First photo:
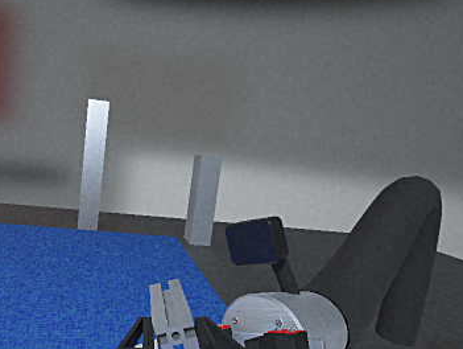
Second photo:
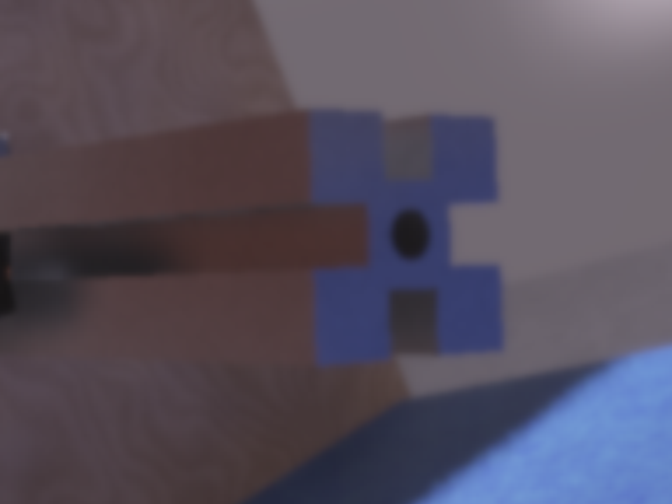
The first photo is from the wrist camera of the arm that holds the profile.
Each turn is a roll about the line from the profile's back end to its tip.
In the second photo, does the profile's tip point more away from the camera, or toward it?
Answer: Toward
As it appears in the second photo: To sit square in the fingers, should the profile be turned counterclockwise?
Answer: Yes
